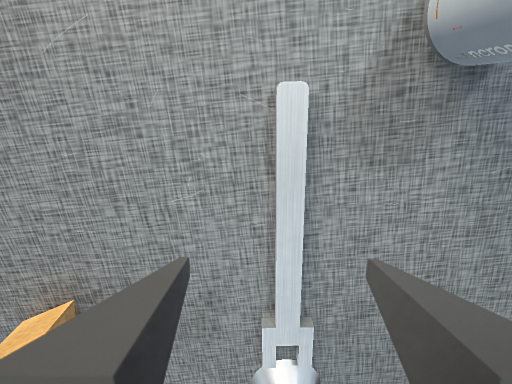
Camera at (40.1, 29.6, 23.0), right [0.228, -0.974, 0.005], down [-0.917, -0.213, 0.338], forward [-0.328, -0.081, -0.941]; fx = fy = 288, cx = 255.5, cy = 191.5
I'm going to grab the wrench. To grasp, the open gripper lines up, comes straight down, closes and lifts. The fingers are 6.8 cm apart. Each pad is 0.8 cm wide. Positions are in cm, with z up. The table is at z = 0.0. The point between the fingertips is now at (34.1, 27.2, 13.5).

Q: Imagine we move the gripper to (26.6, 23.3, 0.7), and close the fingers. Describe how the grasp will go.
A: It's held firmly, and lifts cleanly.

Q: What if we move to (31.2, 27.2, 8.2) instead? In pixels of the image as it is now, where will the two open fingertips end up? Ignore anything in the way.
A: (201, 253) and (316, 254)

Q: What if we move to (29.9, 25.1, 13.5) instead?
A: (223, 354) and (378, 355)

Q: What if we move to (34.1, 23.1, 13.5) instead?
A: (293, 285) and (464, 287)

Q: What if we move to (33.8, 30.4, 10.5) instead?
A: (136, 221) and (278, 222)
